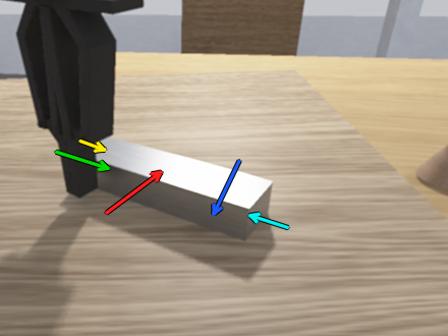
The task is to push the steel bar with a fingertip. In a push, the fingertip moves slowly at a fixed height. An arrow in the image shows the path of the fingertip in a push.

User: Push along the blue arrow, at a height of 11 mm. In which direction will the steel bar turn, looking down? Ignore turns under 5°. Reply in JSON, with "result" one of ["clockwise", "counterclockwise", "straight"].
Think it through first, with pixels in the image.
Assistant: The push goes from [239, 161] to [213, 213].
In the image, it goes mostly down.
The center of mass is at [166, 182].
The push's line passes right of the center of mass.
Pushing down, right of the center of mass, turns it clockwise.
Answer: {"result": "clockwise"}
